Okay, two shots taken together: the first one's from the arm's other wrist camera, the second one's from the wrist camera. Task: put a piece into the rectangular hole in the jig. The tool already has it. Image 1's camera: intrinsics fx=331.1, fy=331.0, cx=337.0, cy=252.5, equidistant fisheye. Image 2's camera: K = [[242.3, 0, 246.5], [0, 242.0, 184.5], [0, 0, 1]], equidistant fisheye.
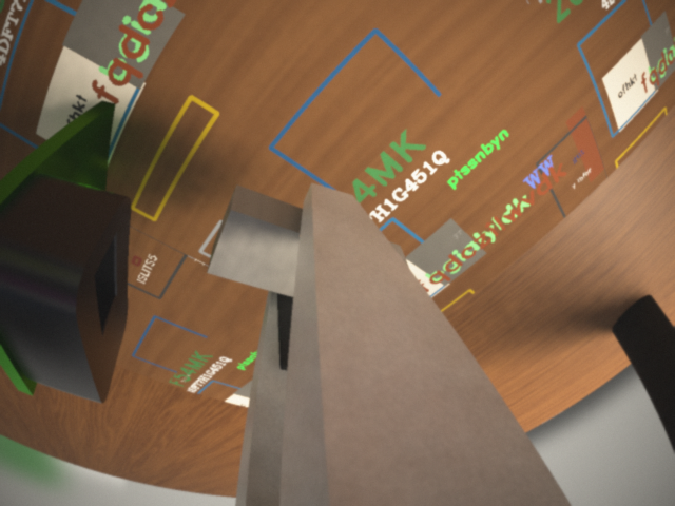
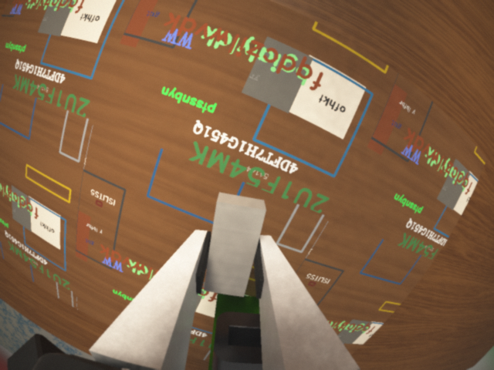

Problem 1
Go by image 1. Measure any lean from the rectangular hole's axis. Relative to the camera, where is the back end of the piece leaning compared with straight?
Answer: Away from the camera
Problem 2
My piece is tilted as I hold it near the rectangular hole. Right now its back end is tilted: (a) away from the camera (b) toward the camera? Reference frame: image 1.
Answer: a
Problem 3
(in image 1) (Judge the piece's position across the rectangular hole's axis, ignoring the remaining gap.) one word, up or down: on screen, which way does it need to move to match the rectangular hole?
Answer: down
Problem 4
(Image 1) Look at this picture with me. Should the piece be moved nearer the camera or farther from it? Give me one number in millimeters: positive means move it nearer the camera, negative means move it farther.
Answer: -3 mm
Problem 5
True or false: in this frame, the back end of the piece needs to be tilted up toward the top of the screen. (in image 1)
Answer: True
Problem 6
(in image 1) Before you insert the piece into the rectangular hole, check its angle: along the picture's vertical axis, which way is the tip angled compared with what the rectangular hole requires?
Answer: Up
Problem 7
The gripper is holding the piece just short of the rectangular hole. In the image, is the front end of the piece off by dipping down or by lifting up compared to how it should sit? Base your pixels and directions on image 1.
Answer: up
